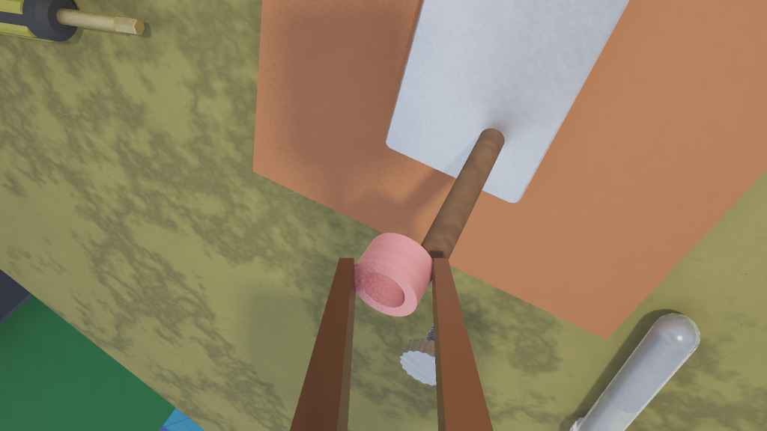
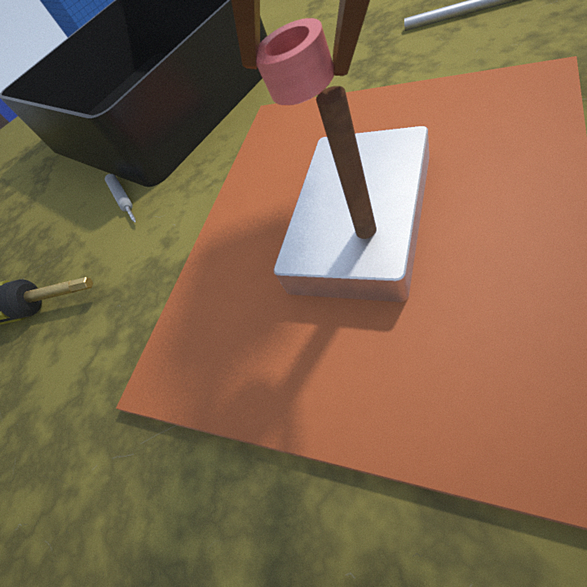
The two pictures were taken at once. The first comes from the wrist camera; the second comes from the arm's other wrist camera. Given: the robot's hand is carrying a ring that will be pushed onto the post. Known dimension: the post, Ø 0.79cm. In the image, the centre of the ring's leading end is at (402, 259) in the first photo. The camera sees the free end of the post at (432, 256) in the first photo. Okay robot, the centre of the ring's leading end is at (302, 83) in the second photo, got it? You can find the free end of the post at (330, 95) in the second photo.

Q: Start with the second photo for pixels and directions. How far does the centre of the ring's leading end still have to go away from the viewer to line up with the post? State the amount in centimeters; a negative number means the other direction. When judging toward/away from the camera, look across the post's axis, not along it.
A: -0.19
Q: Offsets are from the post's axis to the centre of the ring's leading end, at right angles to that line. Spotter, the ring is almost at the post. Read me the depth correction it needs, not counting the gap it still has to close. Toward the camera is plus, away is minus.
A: +1.9 mm
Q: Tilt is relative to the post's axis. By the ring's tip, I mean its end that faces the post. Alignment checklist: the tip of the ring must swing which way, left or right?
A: left
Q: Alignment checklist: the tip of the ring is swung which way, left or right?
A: right
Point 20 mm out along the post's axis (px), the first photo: (402, 315)
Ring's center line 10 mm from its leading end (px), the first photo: (384, 287)
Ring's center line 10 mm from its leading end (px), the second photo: (288, 44)
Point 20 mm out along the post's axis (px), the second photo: (308, 10)
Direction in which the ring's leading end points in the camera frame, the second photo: [0.37, 0.51, 0.78]
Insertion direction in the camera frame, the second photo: [0.32, 0.52, 0.79]
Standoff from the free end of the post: 0.45 cm
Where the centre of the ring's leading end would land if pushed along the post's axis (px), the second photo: (307, 100)
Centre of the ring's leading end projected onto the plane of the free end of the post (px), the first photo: (409, 247)
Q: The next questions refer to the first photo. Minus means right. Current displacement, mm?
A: 6.1 mm
